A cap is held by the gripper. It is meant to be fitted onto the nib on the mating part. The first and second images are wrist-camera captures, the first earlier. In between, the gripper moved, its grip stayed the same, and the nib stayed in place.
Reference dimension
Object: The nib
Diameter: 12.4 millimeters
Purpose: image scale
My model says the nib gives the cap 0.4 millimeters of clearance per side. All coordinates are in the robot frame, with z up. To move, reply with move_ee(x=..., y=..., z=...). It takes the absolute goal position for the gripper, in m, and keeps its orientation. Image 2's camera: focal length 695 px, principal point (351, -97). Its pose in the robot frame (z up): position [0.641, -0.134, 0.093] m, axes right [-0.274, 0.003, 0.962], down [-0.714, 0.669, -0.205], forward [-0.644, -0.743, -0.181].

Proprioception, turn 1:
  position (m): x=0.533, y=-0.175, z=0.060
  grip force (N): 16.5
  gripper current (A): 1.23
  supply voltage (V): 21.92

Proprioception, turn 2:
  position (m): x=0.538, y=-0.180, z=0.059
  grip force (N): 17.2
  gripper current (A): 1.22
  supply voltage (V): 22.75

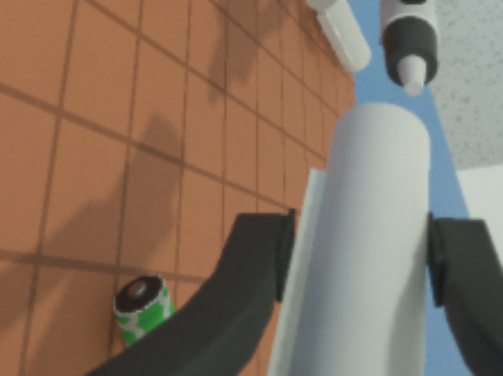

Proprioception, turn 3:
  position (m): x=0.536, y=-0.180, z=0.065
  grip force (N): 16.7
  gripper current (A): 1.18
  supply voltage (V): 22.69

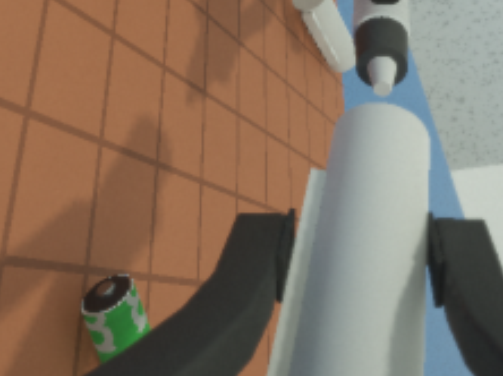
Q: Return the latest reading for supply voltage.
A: 22.69 V

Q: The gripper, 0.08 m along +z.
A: move_ee(x=0.536, y=-0.180, z=0.145)

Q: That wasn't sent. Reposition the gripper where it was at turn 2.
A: move_ee(x=0.538, y=-0.180, z=0.059)
